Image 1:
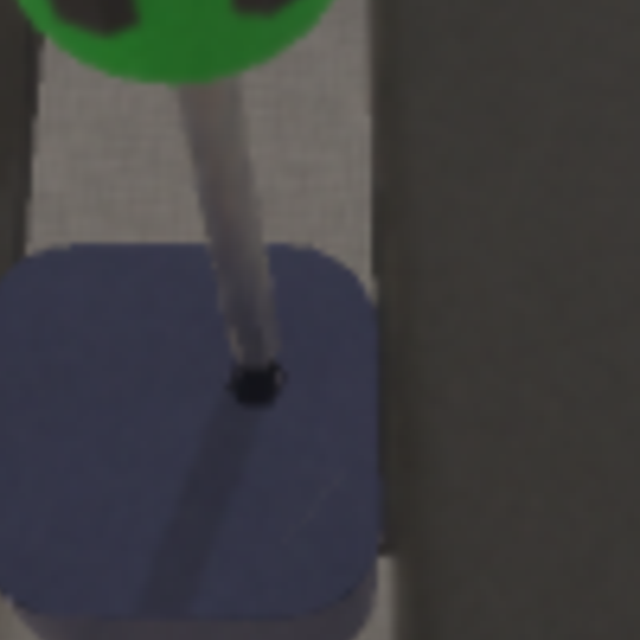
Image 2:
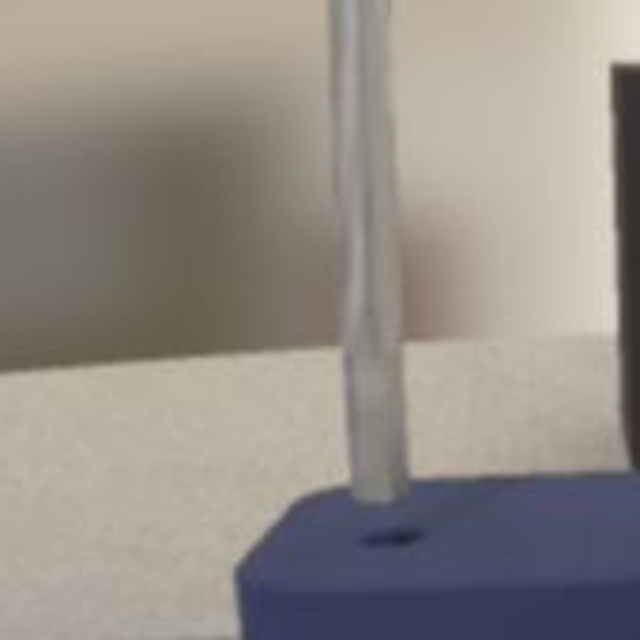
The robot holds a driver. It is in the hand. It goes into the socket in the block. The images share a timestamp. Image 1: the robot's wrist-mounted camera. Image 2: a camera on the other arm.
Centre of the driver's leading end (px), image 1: [255, 347]
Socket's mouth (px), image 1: [255, 381]
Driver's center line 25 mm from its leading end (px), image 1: [235, 236]
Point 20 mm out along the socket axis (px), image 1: [245, 313]
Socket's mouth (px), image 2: [390, 537]
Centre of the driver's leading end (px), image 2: [381, 498]
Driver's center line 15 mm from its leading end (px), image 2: [368, 270]
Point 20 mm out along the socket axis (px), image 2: [371, 238]
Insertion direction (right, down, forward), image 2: [0.04, 0.96, 0.27]
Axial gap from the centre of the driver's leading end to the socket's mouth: 3.1 mm
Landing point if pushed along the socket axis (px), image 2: [384, 544]
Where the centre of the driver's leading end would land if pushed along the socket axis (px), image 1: [257, 357]
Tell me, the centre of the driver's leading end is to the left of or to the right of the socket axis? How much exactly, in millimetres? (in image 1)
0.4 mm right
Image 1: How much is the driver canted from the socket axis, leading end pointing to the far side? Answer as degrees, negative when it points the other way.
-3
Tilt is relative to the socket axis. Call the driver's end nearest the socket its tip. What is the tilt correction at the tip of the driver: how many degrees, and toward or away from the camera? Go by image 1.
3° away from the camera
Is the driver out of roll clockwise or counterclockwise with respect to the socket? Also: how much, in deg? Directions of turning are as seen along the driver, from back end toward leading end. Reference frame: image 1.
Unclear from this view: somewhere between 26 deg clockwise and 6 deg counterclockwise. A closer look or another angle would help.
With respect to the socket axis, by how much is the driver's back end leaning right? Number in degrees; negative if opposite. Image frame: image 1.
-1
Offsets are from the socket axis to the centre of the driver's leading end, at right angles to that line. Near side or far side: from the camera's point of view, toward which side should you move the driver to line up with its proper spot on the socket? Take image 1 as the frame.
Near side
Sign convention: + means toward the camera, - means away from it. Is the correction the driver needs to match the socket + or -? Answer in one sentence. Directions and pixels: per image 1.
The correction is +.
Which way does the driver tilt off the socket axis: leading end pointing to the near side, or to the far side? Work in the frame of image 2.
Far side
